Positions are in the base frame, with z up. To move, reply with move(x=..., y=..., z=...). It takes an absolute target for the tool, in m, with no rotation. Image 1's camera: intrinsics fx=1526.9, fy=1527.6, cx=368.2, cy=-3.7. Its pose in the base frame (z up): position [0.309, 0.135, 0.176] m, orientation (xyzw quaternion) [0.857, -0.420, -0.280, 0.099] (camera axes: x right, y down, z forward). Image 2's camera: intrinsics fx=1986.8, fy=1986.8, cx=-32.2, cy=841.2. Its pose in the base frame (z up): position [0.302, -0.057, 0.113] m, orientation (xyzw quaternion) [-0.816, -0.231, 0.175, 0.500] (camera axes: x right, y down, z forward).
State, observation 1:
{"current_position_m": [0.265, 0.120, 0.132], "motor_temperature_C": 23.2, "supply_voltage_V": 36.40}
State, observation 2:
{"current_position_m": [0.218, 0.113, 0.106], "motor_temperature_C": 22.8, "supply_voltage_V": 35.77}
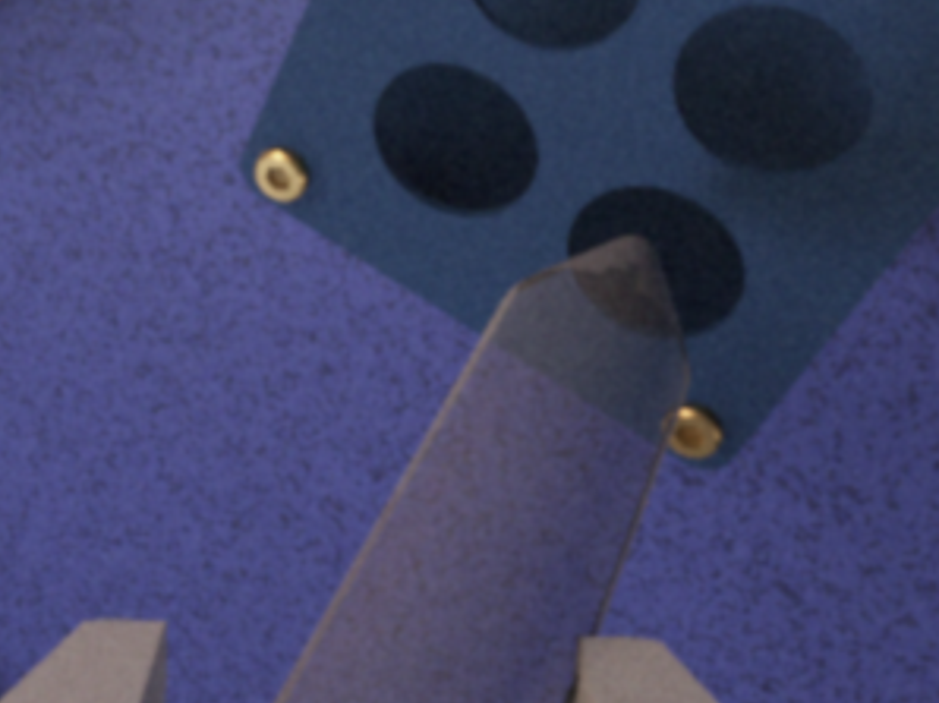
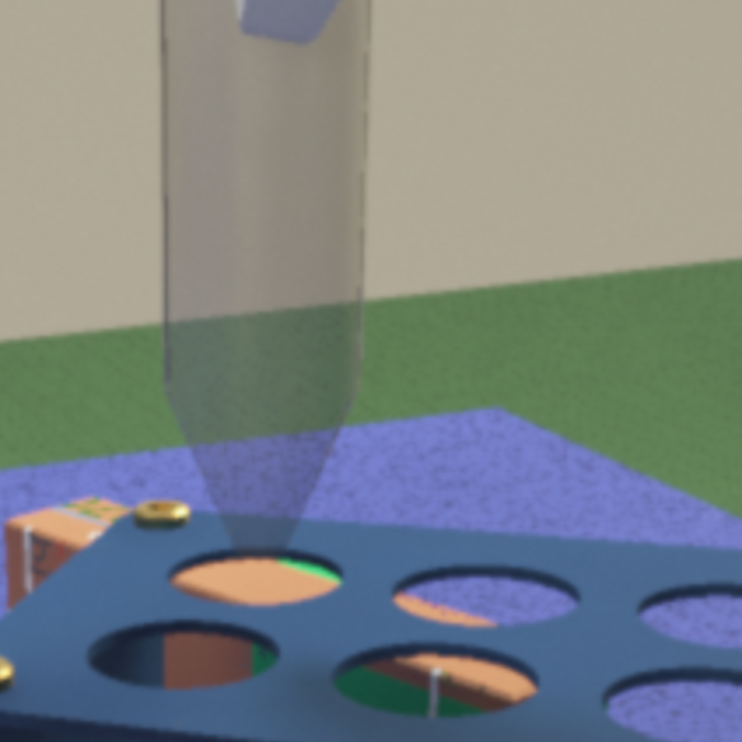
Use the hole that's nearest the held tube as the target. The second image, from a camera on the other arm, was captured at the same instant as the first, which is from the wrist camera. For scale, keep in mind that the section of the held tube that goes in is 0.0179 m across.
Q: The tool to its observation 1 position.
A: move(x=0.265, y=0.120, z=0.132)
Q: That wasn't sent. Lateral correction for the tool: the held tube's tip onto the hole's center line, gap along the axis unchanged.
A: move(x=0.212, y=0.109, z=0.106)
